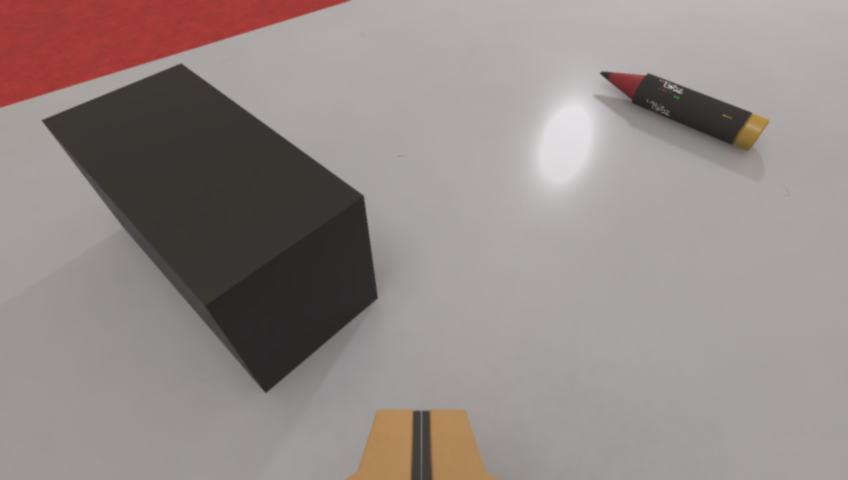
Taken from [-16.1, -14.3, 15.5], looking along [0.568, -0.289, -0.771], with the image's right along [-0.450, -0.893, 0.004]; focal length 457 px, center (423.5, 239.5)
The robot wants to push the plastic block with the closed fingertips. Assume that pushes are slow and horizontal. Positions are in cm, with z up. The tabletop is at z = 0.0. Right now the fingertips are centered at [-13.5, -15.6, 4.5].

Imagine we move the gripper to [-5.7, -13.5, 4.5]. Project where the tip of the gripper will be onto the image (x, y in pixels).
[249, 244]

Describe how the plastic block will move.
It slides along with almost no turn.
